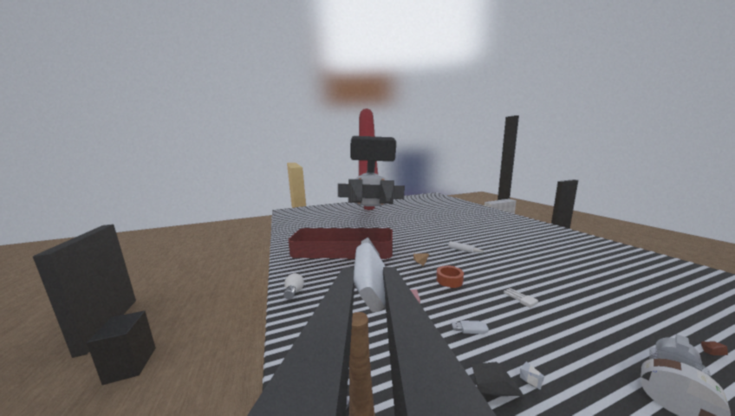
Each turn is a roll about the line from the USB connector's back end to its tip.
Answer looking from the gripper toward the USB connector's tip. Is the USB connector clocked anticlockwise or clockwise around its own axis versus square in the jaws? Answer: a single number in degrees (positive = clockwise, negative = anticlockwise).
-32

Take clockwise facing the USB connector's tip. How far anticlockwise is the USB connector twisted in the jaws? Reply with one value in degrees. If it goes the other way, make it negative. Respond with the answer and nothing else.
-32
